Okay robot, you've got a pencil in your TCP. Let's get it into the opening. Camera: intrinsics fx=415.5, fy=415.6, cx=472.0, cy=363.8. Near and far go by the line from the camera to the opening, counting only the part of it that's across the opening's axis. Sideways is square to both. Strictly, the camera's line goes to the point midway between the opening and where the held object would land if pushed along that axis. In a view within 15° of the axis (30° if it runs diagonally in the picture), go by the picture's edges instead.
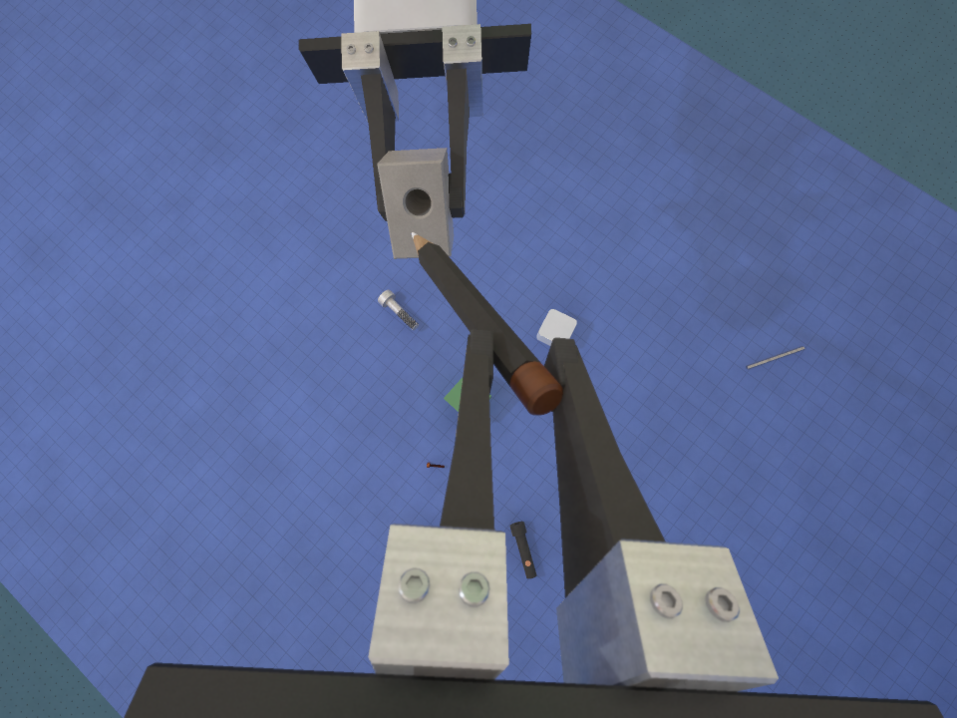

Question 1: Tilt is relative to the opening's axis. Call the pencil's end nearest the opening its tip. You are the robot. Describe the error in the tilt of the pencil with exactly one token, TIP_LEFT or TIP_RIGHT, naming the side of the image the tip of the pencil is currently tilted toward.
TIP_LEFT
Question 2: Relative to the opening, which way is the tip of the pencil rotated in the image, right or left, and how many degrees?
Left, 24 degrees
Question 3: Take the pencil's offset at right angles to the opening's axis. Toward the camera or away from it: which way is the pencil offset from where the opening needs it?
Away
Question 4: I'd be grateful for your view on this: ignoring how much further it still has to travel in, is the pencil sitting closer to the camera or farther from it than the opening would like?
farther
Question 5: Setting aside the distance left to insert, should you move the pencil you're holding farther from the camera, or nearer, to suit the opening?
Nearer
